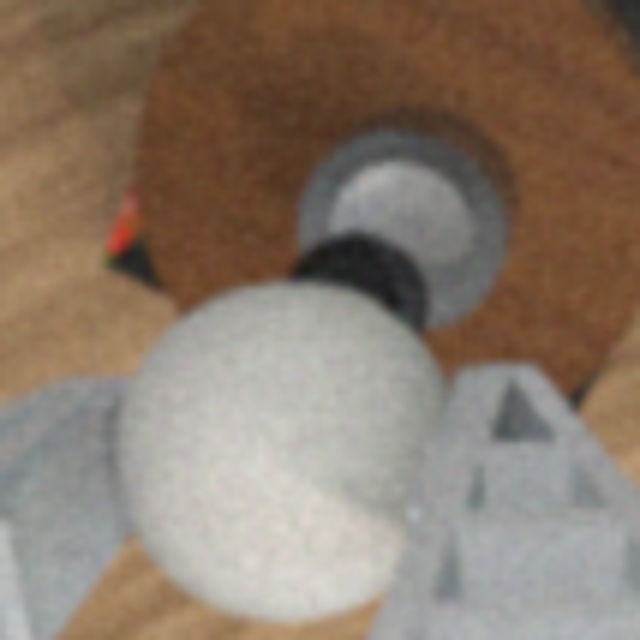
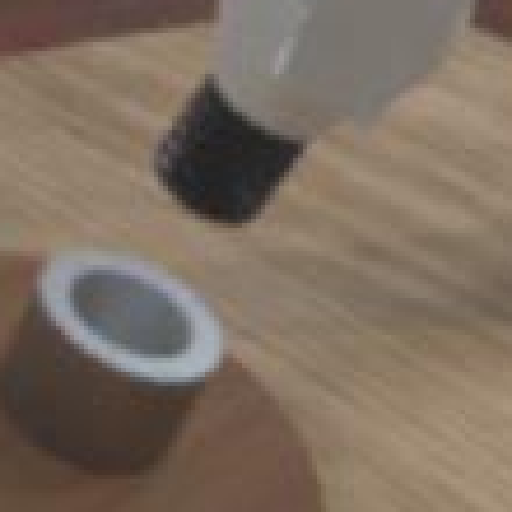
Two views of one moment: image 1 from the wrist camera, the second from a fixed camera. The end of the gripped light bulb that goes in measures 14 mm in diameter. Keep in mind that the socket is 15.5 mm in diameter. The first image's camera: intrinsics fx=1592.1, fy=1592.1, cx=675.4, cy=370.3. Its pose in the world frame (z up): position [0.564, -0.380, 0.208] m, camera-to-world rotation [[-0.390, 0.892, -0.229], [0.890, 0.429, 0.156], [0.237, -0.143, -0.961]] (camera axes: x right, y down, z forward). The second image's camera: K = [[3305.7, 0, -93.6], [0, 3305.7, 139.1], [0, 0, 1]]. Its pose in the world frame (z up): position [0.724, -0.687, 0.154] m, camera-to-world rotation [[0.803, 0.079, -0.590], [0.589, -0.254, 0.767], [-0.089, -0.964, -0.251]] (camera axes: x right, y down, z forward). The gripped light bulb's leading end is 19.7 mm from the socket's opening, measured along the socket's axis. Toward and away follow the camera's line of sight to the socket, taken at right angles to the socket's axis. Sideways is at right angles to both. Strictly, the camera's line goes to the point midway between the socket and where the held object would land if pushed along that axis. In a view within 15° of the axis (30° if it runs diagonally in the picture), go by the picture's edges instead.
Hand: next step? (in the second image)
Tilt the gripped light bulb's tail end 7° to the left, pivoting on its leading end. Move the gripped light bulb 0.8 mm to the left and 0.7 mm further from the camera. Then slide it straight in.

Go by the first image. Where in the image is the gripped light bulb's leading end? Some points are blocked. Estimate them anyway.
(361, 294)

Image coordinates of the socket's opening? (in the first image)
(402, 233)

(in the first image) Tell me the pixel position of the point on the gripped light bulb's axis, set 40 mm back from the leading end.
(263, 515)

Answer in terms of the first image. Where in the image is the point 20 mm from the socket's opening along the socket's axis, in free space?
(368, 288)

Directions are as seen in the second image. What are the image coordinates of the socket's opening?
(131, 313)

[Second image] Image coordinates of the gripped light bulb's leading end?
(203, 187)

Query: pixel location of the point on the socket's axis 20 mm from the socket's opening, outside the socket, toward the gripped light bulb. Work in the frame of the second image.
(200, 179)

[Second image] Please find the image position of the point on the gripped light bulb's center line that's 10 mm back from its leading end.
(249, 121)

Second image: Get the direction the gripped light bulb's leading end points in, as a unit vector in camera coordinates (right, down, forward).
[-0.45, 0.72, 0.52]

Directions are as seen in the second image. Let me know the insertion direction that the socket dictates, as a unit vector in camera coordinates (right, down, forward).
[-0.35, 0.78, 0.52]

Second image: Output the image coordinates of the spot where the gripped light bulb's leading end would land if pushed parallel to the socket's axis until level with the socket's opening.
(135, 319)

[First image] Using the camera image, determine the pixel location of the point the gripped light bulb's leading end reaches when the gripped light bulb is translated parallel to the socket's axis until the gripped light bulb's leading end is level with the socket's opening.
(395, 239)

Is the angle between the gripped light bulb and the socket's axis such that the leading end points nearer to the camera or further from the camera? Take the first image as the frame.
Nearer
